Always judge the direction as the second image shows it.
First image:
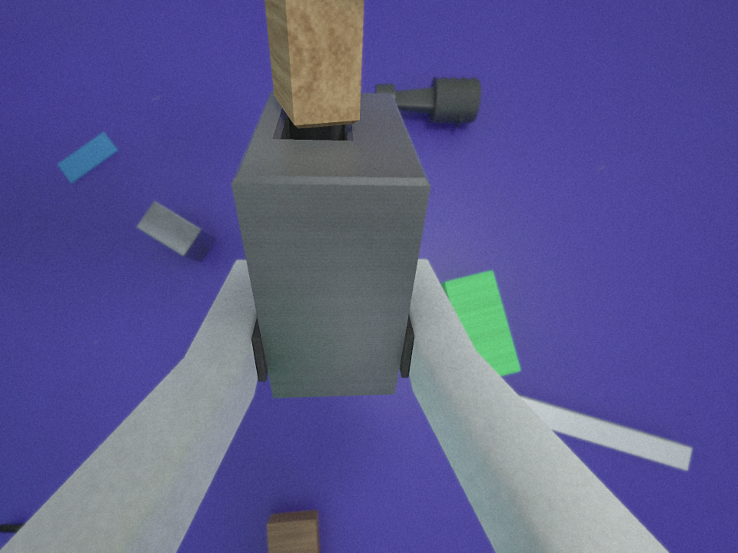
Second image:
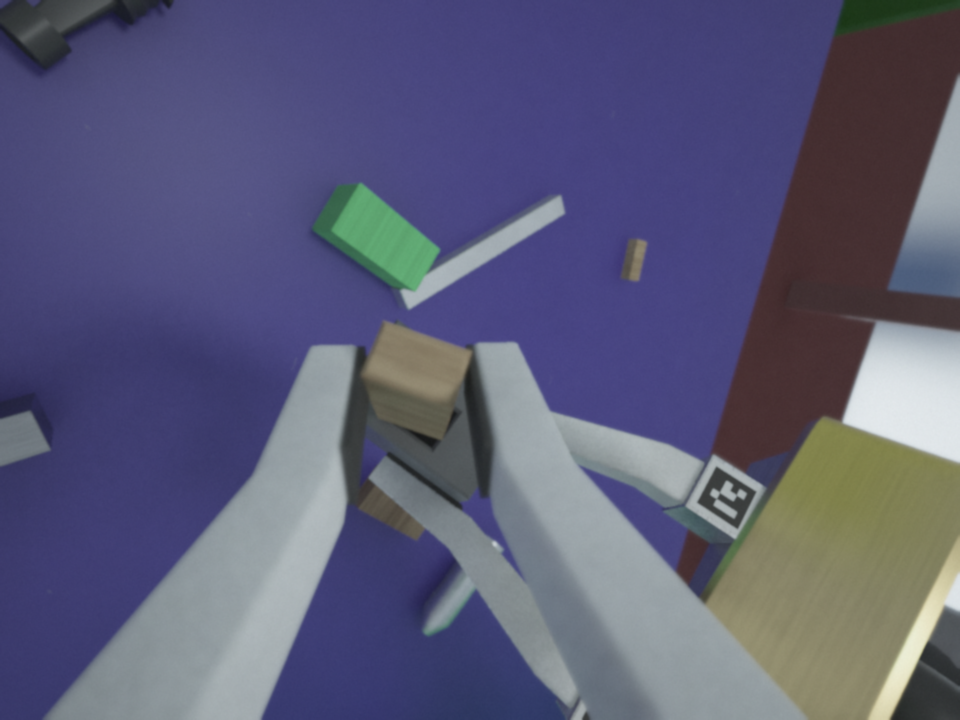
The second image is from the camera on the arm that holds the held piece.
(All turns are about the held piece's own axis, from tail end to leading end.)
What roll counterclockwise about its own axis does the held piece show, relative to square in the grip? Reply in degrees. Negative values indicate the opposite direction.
-21
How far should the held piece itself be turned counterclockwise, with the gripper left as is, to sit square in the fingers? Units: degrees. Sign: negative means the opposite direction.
+21
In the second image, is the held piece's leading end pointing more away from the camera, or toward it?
away
